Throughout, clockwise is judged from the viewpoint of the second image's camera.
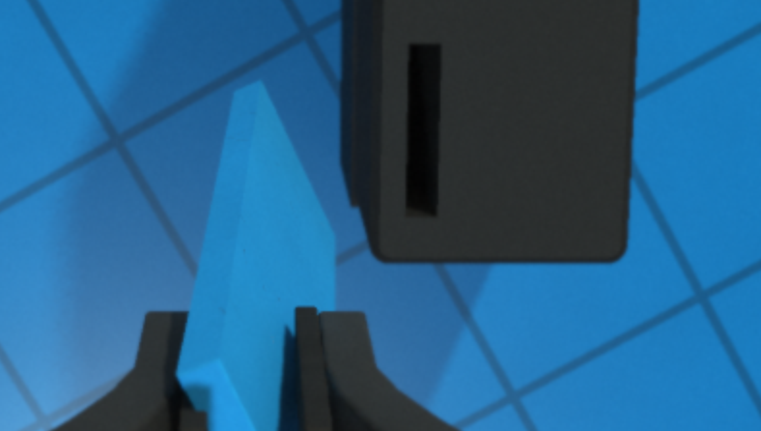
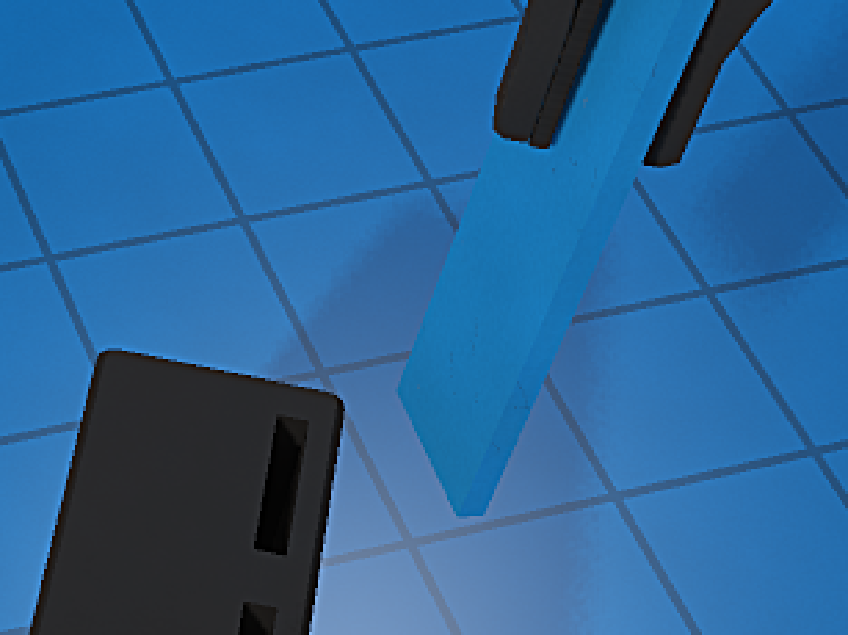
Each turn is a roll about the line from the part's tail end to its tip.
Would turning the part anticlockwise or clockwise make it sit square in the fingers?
clockwise

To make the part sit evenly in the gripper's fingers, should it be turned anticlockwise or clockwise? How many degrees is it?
25 degrees clockwise
